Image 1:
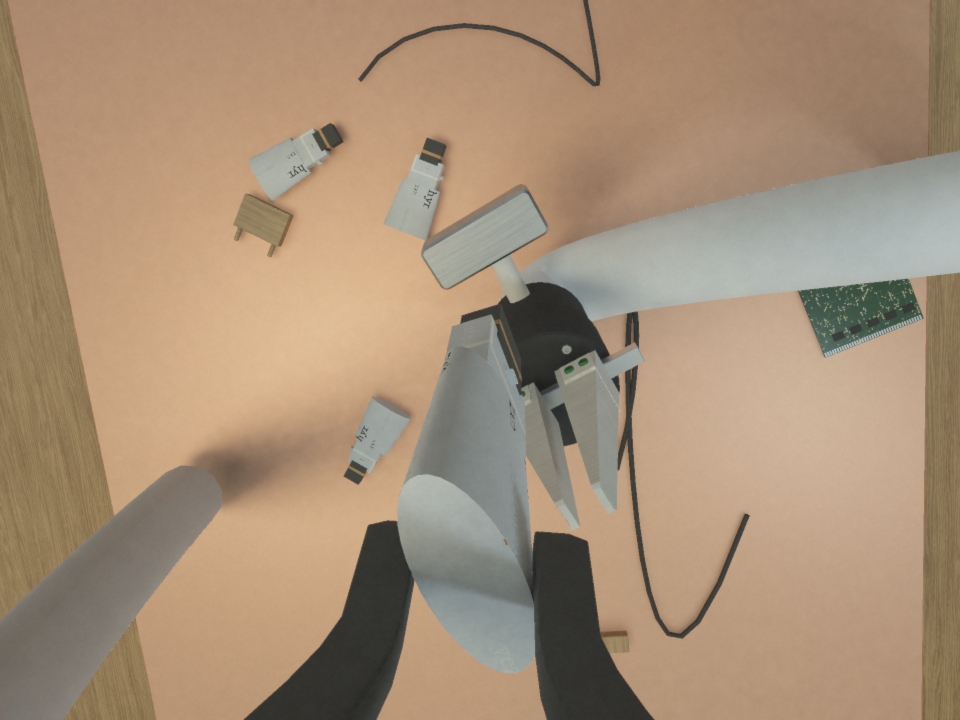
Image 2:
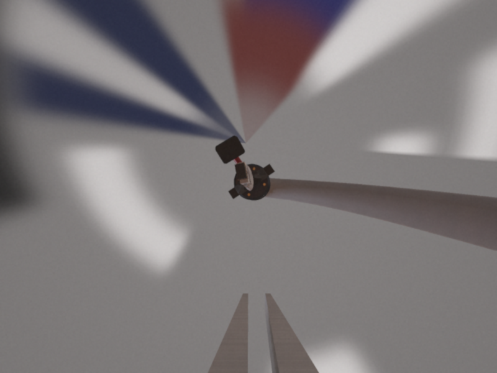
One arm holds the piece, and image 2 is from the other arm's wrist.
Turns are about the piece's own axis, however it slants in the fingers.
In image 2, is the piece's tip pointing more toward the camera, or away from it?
toward

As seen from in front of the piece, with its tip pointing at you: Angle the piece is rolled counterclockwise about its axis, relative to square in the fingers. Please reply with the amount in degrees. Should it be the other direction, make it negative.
-22
